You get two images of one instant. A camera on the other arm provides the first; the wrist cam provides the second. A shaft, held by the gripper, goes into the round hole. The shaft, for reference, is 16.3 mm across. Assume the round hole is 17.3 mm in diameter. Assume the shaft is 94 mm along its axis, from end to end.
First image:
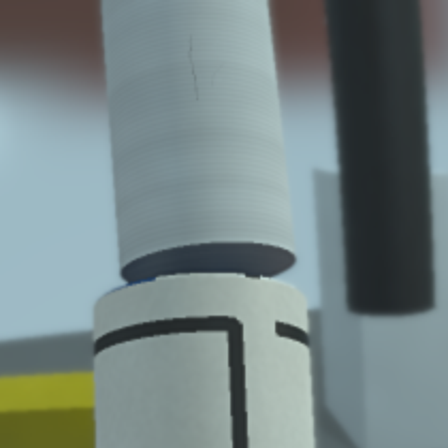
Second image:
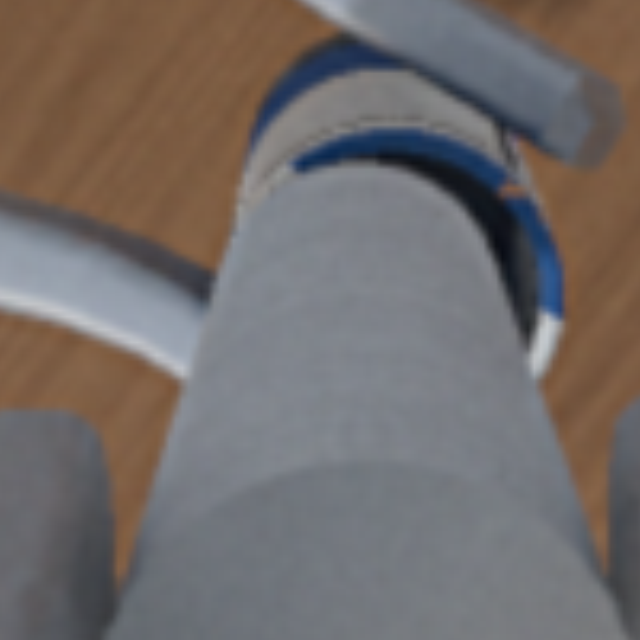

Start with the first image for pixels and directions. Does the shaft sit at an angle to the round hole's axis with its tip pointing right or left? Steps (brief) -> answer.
Tip at (208, 268)
20 mm back along its center line: (190, 73)
If it were straight, that would be at (200, 75)
The difference has a component of 9.4 px left
At about 10.42 px/mm, that's 9.4 / 10.42 = 0.9 mm
Its rear end leans asin(0.9 / 20) = 3° that way, so its tip points right
Final answer: Right
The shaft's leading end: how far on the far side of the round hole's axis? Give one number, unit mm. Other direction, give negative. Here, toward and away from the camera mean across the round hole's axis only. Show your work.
Tip at (208, 268), round hole at (199, 302)
Gap along the axis ≈ 2.8 mm
Pushed straight in, it lands at (209, 296)
Its miss has a component of 5.3 px toward the camera
Scale that way ≈ 2.87 px/mm
Offset = 5.3 / 2.87 = 1.8 mm
Final answer: -1.8
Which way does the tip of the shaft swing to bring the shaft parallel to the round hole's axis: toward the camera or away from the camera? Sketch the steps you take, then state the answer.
Tip at (208, 268)
20 mm back along its center line: (190, 73)
If it were straight, that would be at (200, 75)
The difference has a component of 2.7 px toward the camera
At about 4.59 px/mm, that's 2.7 / 4.59 = 0.6 mm
Its rear end leans asin(0.6 / 20) = 2° that way, so its tip points away from the camera
Final answer: Toward
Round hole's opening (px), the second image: (393, 298)
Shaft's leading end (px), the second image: (358, 304)
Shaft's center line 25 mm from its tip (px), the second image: (359, 371)
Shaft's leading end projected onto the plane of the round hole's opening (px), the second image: (357, 295)
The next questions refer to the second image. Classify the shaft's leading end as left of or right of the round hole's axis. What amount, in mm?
2.1 mm left
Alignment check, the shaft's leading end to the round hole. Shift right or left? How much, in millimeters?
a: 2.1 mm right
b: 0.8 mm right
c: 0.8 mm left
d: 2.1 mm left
a
